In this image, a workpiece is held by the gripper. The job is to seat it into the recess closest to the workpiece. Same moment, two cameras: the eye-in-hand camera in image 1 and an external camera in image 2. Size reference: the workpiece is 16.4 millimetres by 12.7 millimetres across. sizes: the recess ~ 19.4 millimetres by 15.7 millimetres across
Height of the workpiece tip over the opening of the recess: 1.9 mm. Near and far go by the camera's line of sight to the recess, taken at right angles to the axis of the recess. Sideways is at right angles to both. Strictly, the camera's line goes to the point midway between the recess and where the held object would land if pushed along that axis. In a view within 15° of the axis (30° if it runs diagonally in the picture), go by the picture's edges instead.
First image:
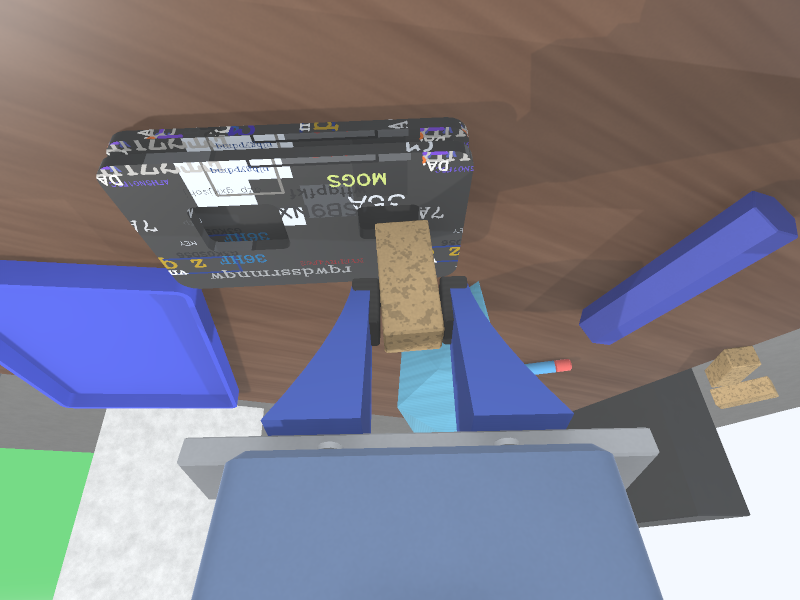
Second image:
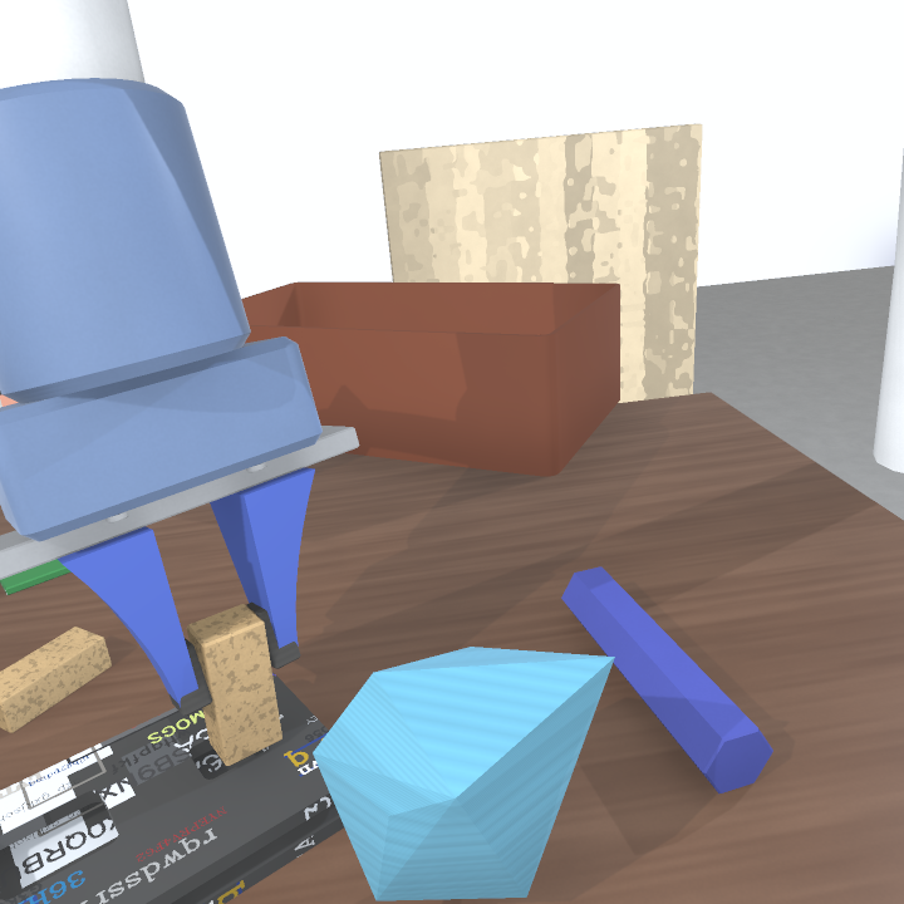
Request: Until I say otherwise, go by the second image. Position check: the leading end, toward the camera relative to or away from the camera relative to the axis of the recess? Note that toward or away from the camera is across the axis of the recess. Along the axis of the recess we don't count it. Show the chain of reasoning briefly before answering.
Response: The second image: leading end at (246, 741), recess at (230, 747)
The first image: leading end at (401, 233), recess at (388, 222)
Let g be the gap along the axis, d the offset away from the second image's camera, and s the offset to the right in the second image
s ≈ 4.5 mm
In the second image it looks 0.1 mm out along the axis: 0.77 g + 0.63 d - 0.01 s = 0.1
In the first image it looks 3.5 mm out along the axis: 0.77 g - 0.62 d + 0.17 s = 3.5
Solving: g = 1.9 mm, d = -2.1 mm
Answer: toward
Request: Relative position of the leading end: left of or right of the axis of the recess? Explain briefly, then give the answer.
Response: Leading end at (246, 741), recess at (230, 747)
Gap along the axis ≈ 1.9 mm
Pushed straight in, it lands at (247, 747)
Its miss has a component of 17.4 px right
Scale that way ≈ 3.84 px/mm
Offset = 17.4 / 3.84 = 4.5 mm
Answer: right
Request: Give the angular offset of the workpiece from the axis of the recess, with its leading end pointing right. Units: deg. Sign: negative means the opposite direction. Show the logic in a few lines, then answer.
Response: Leading end at (246, 741)
30 mm back along its center line: (229, 649)
If it were straight, that would be at (226, 651)
The difference has a component of 4.2 px right
At about 4.03 px/mm, that's 4.2 / 4.03 = 1.0 mm
Its back end leans asin(1.0 / 30) = 2° that way, so its leading end points left
Answer: -2
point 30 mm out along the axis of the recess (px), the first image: (393, 305)
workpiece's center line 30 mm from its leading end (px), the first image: (410, 315)
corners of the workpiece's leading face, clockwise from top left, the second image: (212, 743), (262, 719), (280, 740), (228, 766)
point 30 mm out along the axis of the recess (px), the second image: (208, 658)
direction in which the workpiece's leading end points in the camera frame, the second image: [0.05, 0.93, 0.35]
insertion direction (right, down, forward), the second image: [0.08, 0.92, 0.37]
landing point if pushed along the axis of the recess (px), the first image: (401, 228)
